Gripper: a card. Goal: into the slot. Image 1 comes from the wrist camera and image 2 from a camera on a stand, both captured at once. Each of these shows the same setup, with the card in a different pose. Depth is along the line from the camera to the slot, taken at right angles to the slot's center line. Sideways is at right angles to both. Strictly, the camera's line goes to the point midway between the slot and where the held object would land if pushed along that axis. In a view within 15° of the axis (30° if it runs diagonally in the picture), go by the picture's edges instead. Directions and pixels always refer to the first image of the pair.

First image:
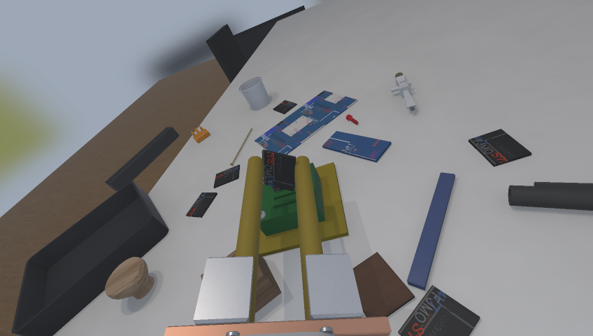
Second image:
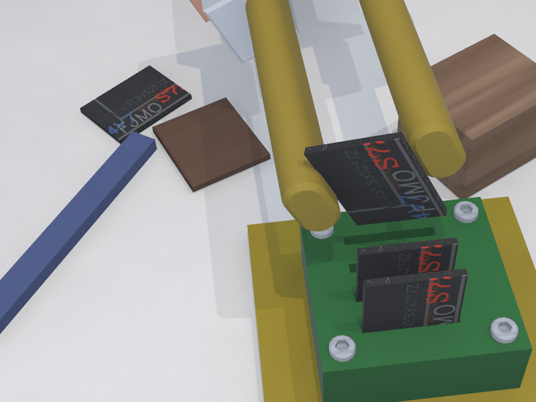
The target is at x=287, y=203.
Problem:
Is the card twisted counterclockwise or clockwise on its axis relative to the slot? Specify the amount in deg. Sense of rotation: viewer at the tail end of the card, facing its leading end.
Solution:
clockwise, 18°

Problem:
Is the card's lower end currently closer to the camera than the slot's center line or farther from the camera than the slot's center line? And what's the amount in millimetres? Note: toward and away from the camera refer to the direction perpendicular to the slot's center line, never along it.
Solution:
farther, 6 mm

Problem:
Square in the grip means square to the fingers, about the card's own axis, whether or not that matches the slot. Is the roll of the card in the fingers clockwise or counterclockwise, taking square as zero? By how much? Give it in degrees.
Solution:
clockwise, 21°
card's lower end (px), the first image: x=279, y=187
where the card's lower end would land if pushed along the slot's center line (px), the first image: x=286, y=198

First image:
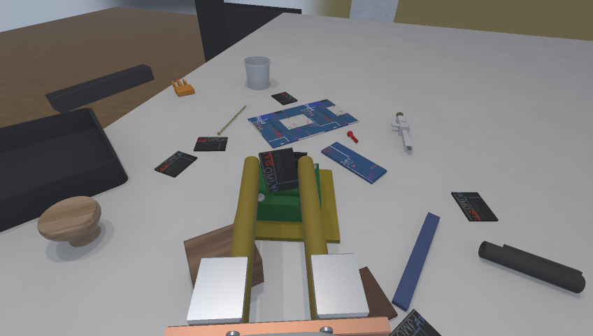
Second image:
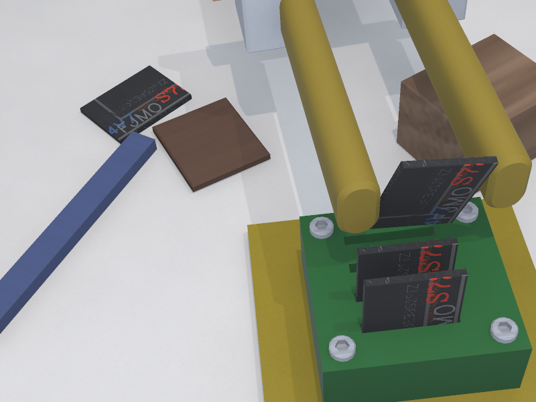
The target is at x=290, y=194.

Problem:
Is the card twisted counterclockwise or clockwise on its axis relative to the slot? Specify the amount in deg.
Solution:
counterclockwise, 4°

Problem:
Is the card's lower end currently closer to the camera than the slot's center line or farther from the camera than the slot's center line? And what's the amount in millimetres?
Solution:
0 mm

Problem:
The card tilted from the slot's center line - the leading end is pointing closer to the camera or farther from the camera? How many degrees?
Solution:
closer, 15°

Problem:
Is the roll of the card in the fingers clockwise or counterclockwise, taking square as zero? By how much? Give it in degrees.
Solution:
clockwise, 1°

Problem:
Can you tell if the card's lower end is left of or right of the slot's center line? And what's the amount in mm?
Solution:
left, 5 mm
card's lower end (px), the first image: x=283, y=189
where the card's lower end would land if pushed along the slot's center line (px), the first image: x=283, y=194

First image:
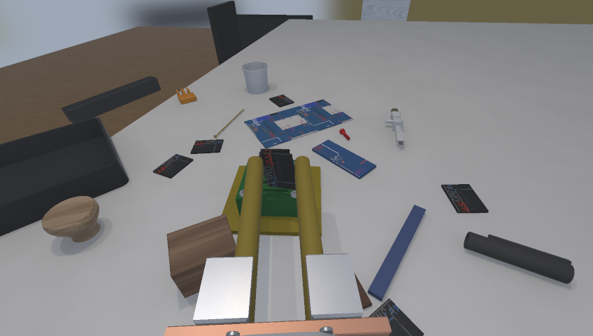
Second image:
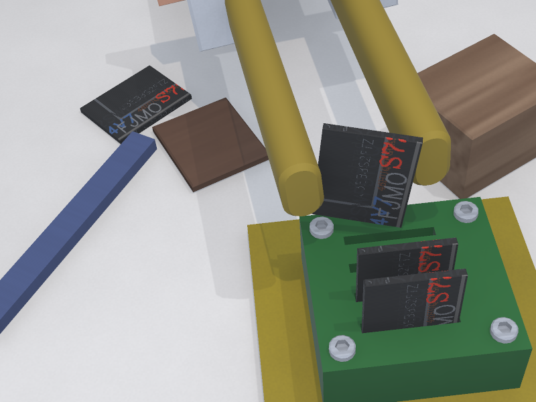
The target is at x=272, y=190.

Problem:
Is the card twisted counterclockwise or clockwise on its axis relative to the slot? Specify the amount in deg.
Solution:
clockwise, 15°

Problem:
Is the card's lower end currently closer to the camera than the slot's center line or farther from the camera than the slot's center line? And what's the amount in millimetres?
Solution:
closer, 4 mm

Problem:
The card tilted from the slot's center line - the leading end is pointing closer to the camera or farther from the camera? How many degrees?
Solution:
closer, 2°

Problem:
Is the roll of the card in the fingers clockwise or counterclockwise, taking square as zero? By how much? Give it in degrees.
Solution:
clockwise, 21°

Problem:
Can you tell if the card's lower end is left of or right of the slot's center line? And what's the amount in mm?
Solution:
right, 8 mm
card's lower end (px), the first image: x=282, y=187
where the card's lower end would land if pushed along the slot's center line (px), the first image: x=283, y=192

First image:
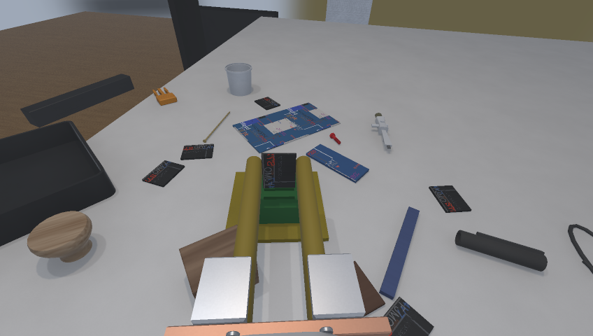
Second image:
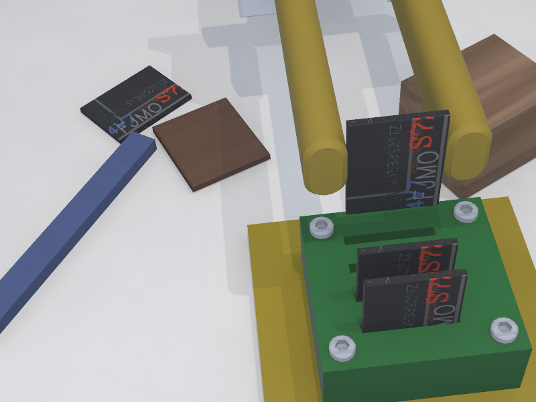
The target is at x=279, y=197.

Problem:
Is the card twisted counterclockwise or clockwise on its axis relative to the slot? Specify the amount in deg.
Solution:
0°

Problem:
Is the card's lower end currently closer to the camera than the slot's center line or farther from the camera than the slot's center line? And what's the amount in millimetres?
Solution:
0 mm

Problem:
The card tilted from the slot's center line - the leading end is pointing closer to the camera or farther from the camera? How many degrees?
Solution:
0°

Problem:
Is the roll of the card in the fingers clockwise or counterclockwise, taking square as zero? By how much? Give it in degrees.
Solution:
0°

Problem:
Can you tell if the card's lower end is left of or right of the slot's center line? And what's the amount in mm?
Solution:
0 mm
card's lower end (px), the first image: x=279, y=187
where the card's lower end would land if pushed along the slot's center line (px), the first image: x=279, y=197
